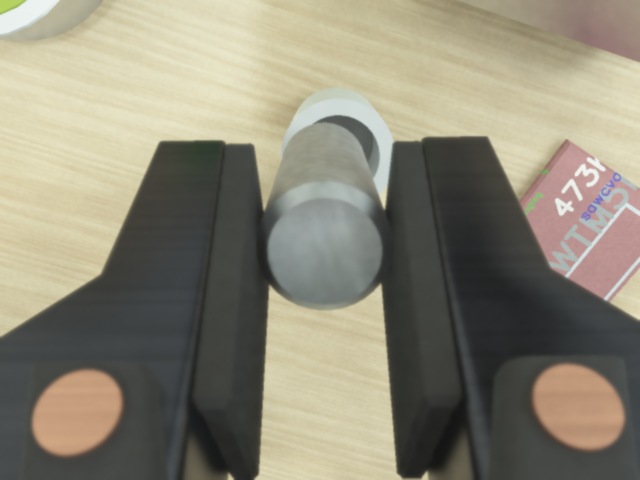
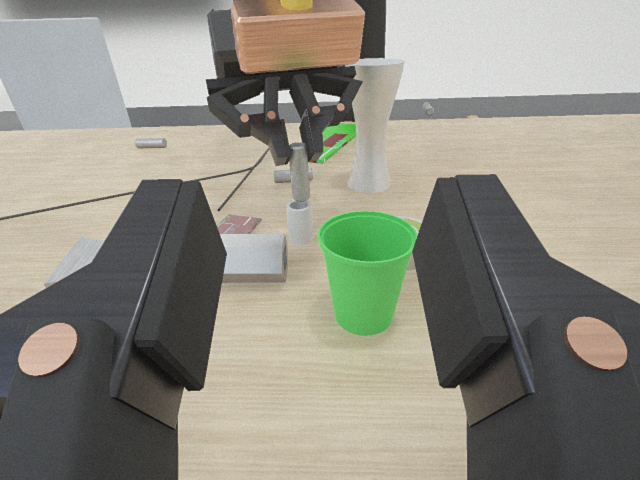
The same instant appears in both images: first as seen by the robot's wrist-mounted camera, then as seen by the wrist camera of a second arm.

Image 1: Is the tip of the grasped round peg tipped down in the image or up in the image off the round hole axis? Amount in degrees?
1 degree up
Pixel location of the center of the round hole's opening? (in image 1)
(337,157)
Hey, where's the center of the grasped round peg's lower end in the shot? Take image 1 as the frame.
(323,163)
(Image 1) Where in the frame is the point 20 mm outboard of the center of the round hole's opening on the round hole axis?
(340,189)
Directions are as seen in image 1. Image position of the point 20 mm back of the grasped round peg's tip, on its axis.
(324,202)
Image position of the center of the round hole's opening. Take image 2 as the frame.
(298,205)
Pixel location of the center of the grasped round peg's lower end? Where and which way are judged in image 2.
(301,198)
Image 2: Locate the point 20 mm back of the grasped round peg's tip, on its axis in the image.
(299,168)
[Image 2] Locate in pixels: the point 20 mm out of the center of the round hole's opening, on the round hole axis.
(296,175)
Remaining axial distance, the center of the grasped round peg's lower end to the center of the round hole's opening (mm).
4.2 mm
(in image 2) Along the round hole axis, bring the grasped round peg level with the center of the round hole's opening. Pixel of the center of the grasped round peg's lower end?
(301,204)
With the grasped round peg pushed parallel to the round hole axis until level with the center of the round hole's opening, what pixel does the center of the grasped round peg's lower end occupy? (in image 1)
(323,157)
